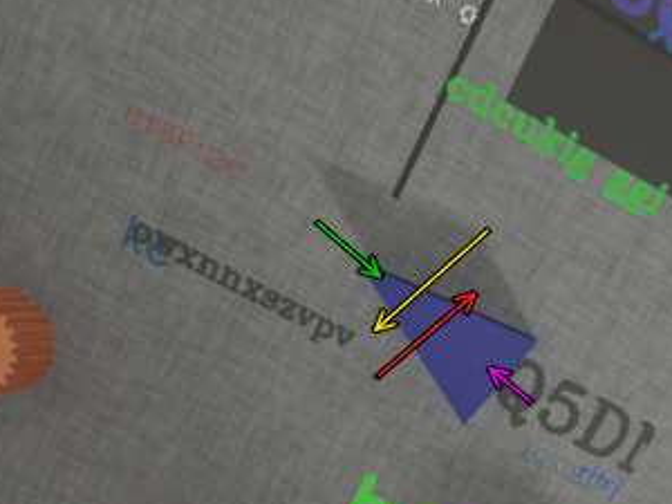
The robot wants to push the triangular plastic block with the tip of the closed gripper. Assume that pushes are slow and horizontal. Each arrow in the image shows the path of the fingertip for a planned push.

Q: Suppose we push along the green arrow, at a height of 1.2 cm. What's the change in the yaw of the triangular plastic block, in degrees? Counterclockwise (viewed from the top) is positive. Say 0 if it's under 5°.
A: 0
